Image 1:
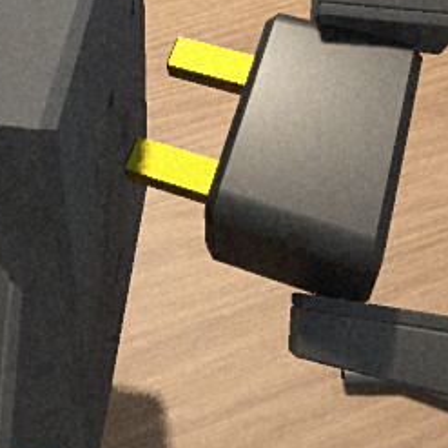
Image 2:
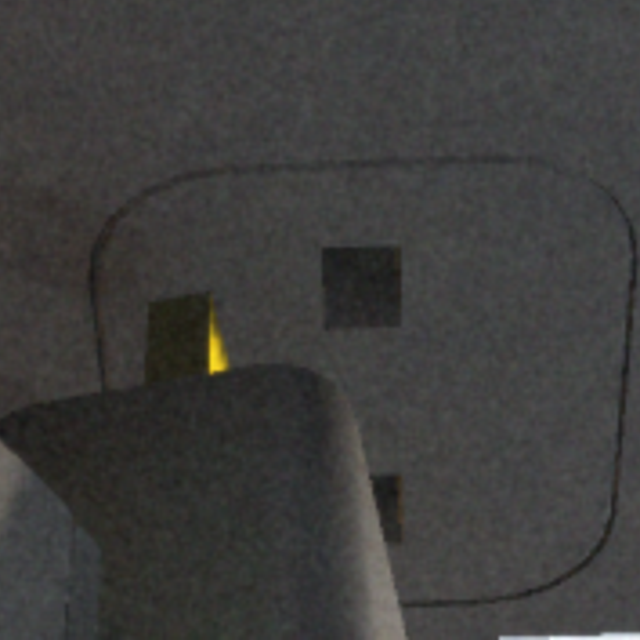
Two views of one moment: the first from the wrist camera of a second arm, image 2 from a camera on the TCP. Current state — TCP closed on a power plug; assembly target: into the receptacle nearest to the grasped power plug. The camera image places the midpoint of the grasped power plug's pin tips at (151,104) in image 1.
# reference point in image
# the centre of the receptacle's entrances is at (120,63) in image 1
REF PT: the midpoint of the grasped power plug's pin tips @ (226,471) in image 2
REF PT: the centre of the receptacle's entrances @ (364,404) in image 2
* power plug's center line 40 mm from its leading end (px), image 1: (383,170)
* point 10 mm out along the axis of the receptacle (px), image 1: (178,69)
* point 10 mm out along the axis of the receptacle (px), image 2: (375,530)
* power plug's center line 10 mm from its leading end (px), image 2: (227,584)
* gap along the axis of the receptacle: 5 mm
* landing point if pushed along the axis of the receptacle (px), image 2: (225,405)
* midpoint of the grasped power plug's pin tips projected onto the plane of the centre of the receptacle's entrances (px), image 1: (122,100)

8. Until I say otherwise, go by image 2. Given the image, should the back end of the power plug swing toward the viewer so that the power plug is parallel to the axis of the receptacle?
no

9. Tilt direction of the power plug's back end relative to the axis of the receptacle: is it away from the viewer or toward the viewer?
toward

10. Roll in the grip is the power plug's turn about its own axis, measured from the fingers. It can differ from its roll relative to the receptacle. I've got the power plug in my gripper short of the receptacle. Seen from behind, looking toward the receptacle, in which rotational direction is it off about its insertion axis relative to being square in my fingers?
Clockwise

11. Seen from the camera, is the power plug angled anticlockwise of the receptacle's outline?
Yes

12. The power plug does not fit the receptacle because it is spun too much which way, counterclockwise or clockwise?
counterclockwise

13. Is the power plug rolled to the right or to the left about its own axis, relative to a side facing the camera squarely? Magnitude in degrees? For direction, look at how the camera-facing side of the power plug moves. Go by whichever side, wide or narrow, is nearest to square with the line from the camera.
left, 12°

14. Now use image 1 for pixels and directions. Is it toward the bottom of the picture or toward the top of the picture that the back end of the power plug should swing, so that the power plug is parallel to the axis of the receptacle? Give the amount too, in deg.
up, 9°

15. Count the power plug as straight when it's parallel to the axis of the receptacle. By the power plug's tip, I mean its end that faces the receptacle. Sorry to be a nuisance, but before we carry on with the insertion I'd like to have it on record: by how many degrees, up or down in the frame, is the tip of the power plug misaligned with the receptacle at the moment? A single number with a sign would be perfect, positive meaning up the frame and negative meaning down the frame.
+9°
